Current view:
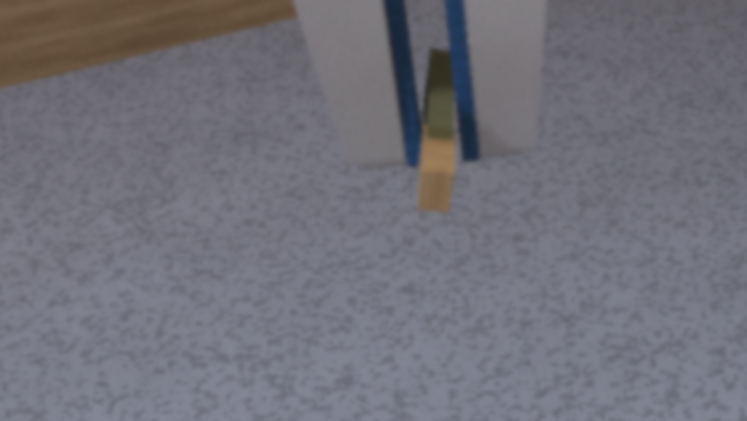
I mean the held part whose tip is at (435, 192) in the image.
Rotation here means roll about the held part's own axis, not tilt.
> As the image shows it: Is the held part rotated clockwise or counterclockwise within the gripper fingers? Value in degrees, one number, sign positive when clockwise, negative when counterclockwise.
12

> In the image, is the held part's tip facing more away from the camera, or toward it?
Toward

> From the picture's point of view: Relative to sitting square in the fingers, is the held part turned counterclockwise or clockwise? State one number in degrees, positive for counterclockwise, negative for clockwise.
-12
